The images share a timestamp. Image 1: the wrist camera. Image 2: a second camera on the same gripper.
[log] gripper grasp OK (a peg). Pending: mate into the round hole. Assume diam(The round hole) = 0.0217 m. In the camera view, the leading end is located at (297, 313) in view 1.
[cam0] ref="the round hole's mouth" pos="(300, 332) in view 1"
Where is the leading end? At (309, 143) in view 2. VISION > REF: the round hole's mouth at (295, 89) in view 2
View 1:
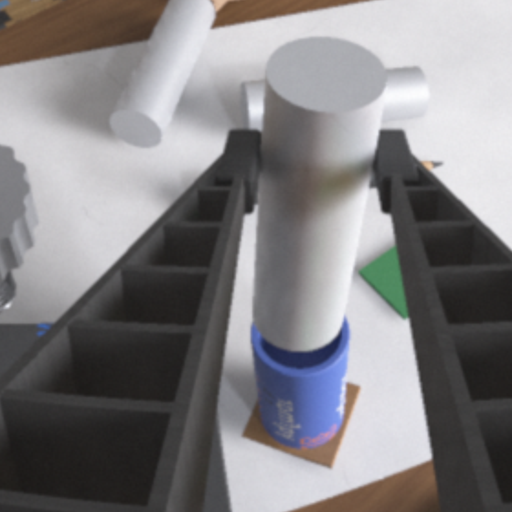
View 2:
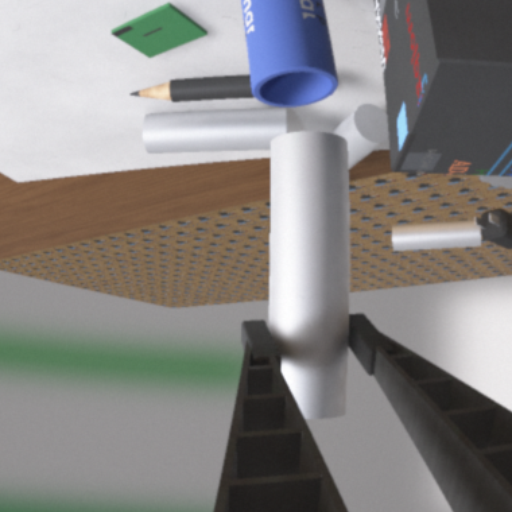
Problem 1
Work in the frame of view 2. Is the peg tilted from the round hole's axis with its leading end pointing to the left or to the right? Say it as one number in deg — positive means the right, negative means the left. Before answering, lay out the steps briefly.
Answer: Leading end at (309, 143)
50 mm back along its center line: (308, 328)
If it were straight, that would be at (327, 327)
The difference has a component of 19.3 px to the left
At about 3.82 px/mm, that's 19.3 / 3.82 = 5.1 mm
Its tail end leans asin(5.1 / 50) = 6° that way, so its leading end points to the right
Final answer: +6

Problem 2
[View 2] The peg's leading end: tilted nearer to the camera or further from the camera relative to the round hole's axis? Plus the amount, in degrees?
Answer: 4 degrees nearer

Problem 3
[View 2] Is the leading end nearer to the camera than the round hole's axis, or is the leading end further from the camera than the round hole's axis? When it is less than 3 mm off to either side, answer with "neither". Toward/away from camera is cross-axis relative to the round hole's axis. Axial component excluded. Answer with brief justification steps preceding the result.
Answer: View 2: leading end at (309, 143), round hole at (295, 89)
View 1: leading end at (297, 313), round hole at (300, 332)
Let g be the gap along the axis, d the offset away from view 2's camera, and s the offset to the right in view 2
s ≈ 1.7 mm
In view 2 it looks 15.2 mm out along the axis: 0.9 g + 0.44 d = 15.2
In view 1 it looks 4.4 mm out along the axis: 0.48 g + 0.86 d - 0.2 s = 4.4
Solving: g = 19.5 mm, d = -5.4 mm
Final answer: nearer

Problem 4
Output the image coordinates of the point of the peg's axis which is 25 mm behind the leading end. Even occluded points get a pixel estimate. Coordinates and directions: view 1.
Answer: (305, 246)

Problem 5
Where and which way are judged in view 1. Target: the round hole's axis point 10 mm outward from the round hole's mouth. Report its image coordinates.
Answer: (299, 313)

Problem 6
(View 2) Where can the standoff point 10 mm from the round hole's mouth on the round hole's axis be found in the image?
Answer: (299, 119)

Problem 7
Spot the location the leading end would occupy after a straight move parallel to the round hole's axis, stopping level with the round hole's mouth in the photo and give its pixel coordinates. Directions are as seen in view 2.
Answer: (300, 80)

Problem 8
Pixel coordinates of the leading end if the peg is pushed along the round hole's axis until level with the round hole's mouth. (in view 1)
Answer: (298, 351)
